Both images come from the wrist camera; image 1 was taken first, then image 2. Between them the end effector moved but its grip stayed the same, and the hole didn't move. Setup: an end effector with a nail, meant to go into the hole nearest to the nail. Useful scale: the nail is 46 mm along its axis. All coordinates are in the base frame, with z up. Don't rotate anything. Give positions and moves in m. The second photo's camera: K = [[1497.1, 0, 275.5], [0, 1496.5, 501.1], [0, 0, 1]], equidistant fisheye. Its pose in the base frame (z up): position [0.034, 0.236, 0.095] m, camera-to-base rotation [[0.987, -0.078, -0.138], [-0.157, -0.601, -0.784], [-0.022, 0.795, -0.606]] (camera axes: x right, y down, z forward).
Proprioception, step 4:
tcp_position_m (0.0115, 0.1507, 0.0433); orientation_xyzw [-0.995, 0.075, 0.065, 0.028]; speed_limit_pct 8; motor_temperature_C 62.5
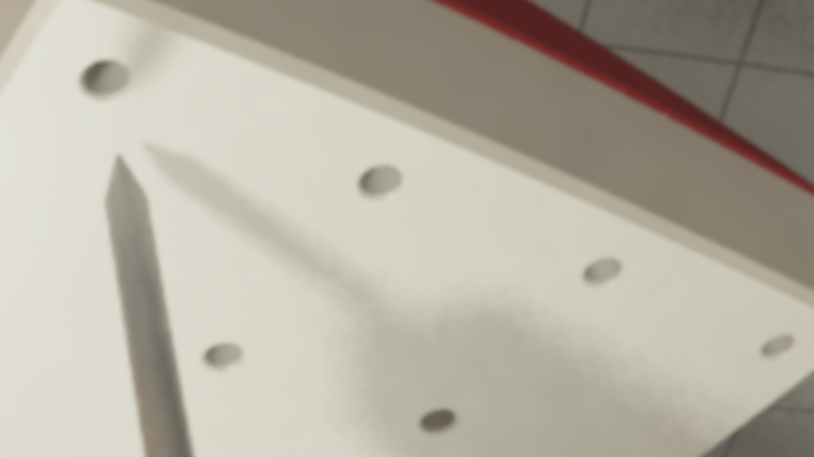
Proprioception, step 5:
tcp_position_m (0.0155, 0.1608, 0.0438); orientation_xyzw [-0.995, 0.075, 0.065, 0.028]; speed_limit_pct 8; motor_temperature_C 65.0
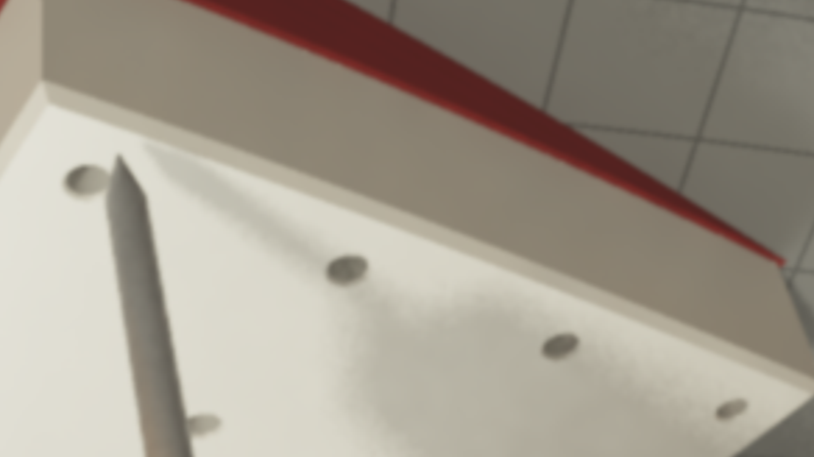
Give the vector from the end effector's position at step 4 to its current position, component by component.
(0.0040, 0.0101, 0.0005)
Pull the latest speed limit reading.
8%
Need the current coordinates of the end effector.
(0.0155, 0.1608, 0.0438)
